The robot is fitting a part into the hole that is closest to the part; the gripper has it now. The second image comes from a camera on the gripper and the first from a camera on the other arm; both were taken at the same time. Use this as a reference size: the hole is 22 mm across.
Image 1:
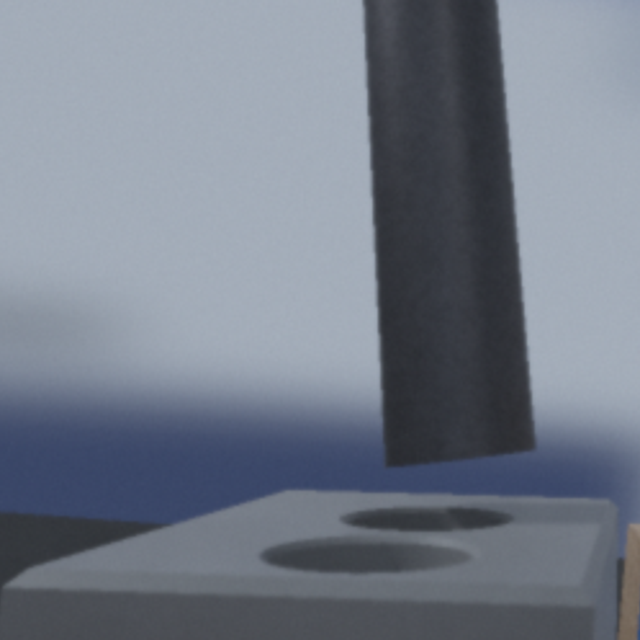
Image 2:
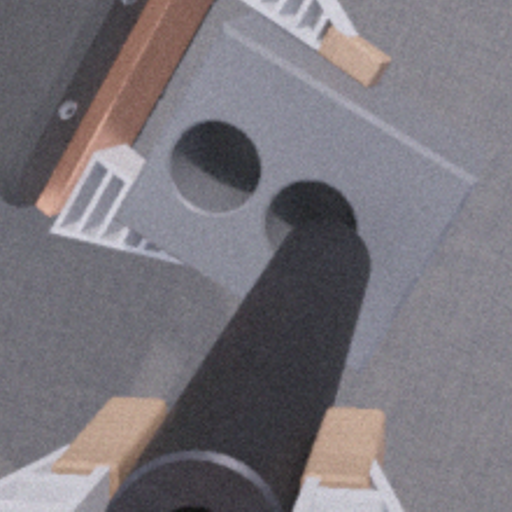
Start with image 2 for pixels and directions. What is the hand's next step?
Swing the part's tail end 6° left and 6° down in the image, pivoting on its tip. Move the part 0.49 cm left and 0.61 cm up in the image. Then slide it straight in.

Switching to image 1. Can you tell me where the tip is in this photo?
(461, 458)

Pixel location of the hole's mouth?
(428, 518)

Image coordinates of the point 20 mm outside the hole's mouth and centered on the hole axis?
(437, 366)

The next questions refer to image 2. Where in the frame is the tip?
(323, 267)

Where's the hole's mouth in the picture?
(309, 227)

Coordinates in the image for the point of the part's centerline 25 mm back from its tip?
(304, 308)

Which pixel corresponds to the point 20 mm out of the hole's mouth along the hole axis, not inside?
(285, 263)

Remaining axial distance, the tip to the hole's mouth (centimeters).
0.72 cm

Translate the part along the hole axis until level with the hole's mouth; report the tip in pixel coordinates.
(330, 254)

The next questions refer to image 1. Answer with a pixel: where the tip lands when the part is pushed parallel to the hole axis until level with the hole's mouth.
(458, 511)

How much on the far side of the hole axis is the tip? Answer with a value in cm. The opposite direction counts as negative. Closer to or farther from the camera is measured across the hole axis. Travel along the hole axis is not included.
0.66

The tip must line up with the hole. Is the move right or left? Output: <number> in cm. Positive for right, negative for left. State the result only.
-0.41

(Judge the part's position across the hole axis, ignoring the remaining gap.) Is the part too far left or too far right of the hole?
right

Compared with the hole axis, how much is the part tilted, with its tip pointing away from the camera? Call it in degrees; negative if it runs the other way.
-3
